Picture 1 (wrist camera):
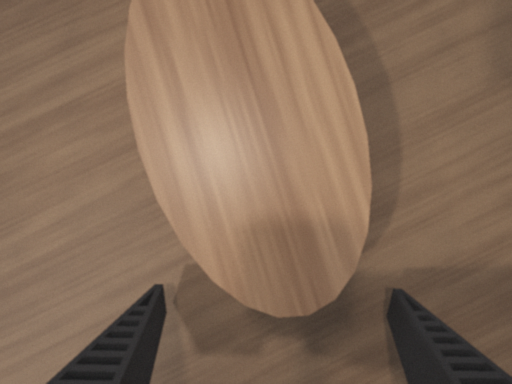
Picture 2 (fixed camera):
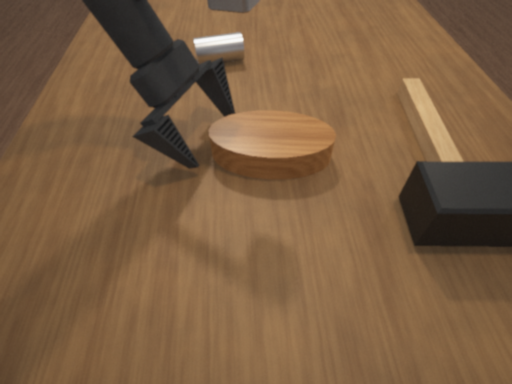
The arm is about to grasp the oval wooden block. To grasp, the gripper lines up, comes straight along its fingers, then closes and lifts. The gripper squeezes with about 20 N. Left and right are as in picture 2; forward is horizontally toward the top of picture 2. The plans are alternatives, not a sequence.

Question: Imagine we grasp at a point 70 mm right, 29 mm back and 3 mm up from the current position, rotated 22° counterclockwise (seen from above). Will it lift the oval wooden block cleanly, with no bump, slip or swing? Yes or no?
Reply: No

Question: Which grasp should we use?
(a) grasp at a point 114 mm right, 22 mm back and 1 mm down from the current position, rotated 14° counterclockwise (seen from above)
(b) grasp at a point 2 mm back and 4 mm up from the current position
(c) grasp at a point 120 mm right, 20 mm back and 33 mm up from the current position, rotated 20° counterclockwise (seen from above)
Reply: (a)

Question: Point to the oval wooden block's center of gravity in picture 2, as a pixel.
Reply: [271, 143]
